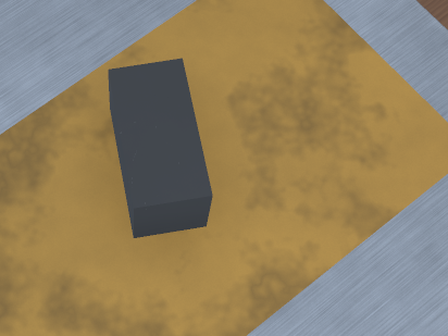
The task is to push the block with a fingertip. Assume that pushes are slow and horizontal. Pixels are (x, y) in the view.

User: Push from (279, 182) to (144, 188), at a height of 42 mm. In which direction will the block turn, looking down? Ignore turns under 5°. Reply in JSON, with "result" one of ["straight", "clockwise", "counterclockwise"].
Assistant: {"result": "clockwise"}
